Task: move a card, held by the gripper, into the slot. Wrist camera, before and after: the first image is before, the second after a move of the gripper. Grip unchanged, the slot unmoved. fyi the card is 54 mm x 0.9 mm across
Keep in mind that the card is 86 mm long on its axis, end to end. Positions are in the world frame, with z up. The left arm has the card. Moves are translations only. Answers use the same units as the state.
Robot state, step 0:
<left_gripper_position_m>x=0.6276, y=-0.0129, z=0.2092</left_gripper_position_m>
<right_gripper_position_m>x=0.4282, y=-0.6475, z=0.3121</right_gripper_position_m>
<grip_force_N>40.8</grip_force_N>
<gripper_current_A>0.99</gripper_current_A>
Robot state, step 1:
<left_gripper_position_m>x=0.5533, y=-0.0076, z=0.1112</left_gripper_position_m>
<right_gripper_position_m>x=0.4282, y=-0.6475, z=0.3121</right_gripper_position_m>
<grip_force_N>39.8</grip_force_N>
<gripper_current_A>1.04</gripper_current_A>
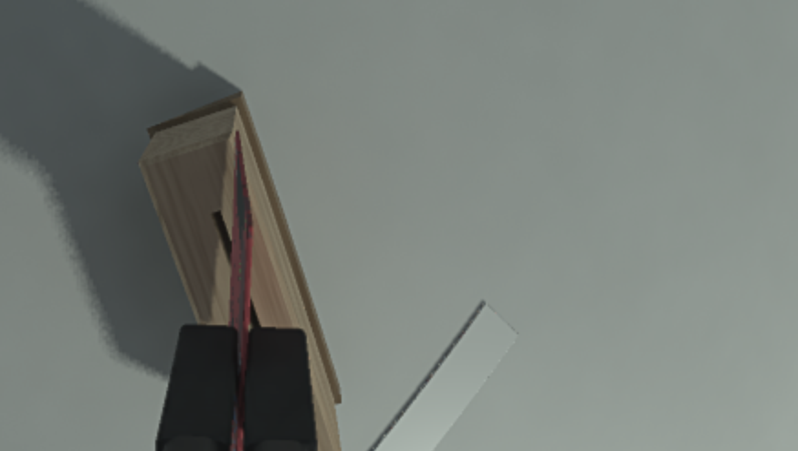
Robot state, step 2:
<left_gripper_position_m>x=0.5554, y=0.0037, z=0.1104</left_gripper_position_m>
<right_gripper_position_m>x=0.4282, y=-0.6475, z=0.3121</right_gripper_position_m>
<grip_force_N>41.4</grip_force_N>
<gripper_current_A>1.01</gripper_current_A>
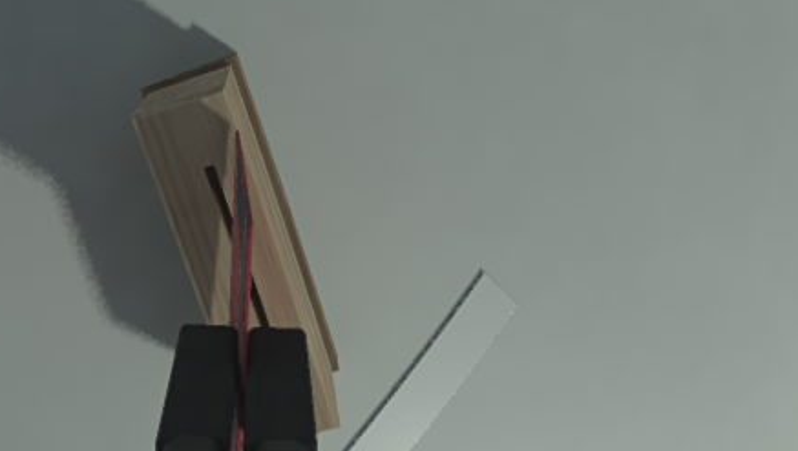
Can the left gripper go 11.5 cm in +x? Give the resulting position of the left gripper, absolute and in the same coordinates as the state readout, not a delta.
x=0.6704, y=0.0037, z=0.1104
